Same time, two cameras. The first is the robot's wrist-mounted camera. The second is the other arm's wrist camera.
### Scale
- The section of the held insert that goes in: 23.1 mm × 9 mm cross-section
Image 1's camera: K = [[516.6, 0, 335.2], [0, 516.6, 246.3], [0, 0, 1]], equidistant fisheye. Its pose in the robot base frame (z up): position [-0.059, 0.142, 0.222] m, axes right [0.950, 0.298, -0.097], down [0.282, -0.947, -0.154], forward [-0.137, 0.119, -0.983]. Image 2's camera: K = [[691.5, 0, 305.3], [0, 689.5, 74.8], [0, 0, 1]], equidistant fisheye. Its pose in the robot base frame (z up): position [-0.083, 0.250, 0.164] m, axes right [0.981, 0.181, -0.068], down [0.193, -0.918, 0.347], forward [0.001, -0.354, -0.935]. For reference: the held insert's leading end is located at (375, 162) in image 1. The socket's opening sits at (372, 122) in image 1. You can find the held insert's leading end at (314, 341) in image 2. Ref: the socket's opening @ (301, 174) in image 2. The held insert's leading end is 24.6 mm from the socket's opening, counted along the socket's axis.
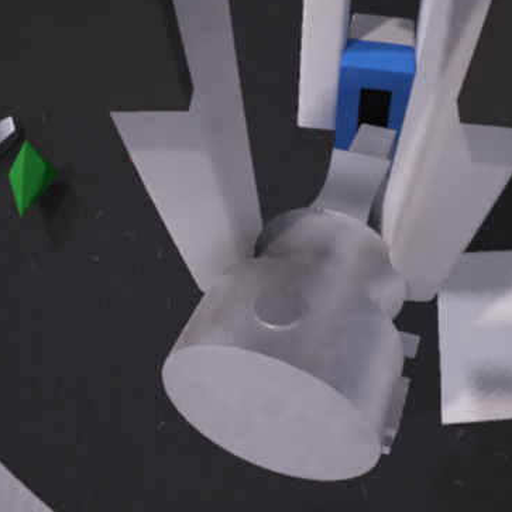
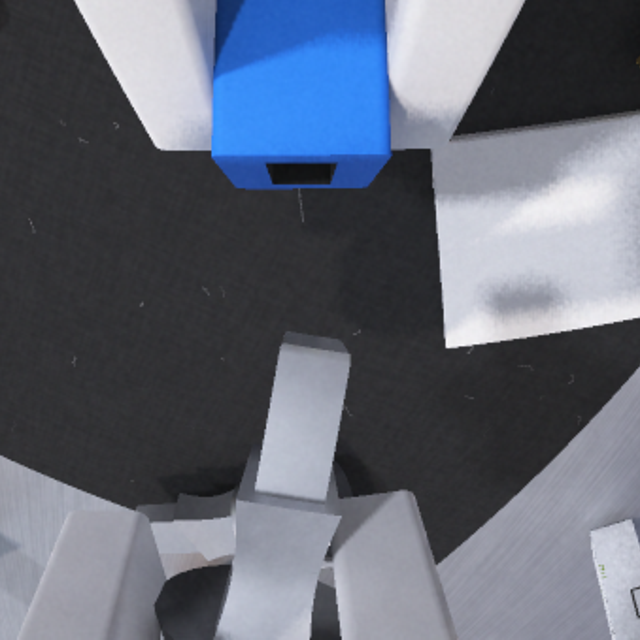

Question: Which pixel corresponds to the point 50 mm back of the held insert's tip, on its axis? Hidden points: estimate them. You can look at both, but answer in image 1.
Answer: (318, 299)

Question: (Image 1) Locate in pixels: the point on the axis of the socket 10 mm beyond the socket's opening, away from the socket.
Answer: (370, 140)

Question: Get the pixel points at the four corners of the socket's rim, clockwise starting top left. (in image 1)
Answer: (360, 87), (392, 90), (383, 155), (354, 152)

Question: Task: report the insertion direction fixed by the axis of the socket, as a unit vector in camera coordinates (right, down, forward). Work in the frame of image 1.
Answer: [0.11, -0.71, 0.70]

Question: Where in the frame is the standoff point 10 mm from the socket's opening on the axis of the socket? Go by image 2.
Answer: (301, 241)

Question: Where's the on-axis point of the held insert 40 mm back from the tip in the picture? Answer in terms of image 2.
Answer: (268, 590)

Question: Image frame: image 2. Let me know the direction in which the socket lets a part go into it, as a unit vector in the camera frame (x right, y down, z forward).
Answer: [-0.01, -0.96, 0.27]

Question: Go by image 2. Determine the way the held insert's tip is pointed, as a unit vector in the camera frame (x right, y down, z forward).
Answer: [0.17, -0.94, 0.29]

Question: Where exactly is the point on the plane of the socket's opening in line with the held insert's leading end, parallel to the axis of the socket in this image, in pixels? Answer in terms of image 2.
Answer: (313, 172)

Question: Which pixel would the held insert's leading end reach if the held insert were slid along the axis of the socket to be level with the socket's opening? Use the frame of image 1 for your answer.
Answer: (379, 115)

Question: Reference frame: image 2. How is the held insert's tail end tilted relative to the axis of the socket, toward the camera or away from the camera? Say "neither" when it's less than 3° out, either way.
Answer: neither

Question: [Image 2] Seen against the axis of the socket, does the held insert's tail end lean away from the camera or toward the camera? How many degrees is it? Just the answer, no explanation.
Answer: toward, 1°

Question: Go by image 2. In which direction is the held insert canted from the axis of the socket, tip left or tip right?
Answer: right

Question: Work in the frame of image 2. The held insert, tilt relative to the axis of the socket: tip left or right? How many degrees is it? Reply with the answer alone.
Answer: right, 10°

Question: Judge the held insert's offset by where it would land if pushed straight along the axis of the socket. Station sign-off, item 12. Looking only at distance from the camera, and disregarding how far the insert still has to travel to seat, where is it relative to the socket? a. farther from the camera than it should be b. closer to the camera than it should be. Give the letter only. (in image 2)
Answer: b

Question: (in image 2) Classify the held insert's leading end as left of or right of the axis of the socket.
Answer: right

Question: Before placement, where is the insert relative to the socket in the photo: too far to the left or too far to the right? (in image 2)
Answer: It's too far to the right.
